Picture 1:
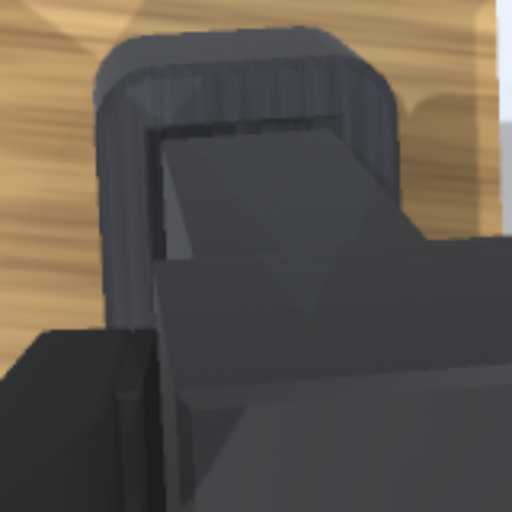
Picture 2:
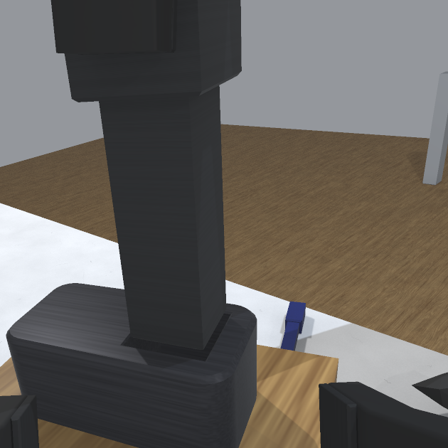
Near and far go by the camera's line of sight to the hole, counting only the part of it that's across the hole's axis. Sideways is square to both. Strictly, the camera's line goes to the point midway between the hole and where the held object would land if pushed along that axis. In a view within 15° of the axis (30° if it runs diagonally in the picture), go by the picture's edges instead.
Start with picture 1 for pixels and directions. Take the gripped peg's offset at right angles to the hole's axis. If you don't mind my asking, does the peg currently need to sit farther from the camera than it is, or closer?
farther
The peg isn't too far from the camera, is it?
No, it isn't.
